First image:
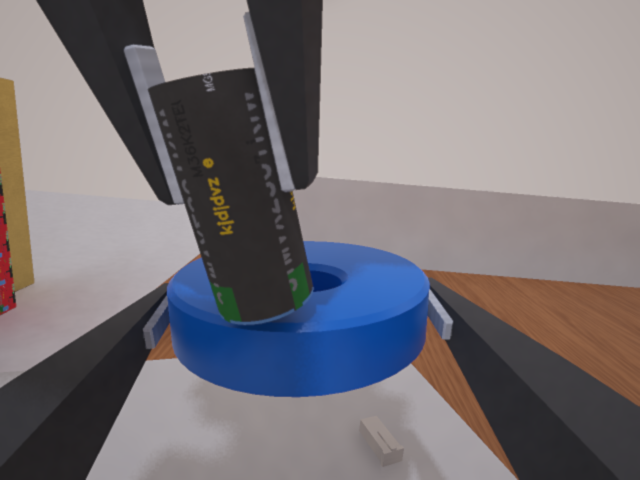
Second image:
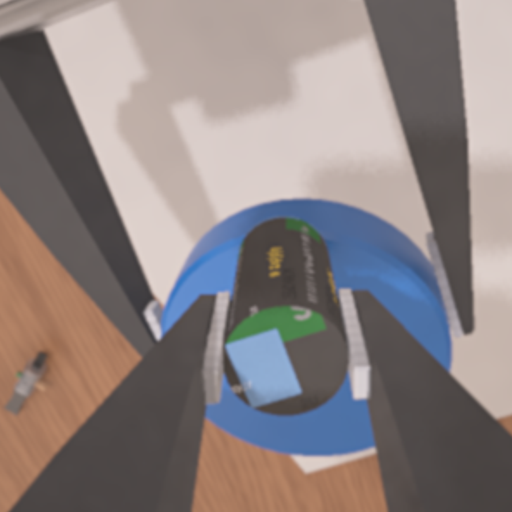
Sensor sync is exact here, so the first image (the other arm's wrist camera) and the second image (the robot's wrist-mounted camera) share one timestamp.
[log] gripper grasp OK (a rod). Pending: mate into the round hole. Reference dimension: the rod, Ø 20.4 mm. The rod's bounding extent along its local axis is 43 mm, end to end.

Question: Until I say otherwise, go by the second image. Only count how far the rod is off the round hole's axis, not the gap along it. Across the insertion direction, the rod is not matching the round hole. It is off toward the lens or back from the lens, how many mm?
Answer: Toward the lens, 25.9 mm.

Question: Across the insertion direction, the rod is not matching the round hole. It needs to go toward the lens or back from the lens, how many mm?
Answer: Back from the lens, 25.9 mm.

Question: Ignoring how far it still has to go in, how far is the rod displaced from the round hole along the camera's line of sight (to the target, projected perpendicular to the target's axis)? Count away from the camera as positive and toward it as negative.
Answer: -25.9 mm

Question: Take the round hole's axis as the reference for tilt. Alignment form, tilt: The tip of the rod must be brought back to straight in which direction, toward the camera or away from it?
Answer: The tip must be brought back 11° toward the camera.

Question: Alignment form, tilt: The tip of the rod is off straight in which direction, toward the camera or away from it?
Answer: The tip is off straight by 11° away from the camera.

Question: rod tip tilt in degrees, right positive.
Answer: -6

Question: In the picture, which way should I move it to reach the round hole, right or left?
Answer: right

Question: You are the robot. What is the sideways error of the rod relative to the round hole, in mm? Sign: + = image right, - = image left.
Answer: -5.6 mm
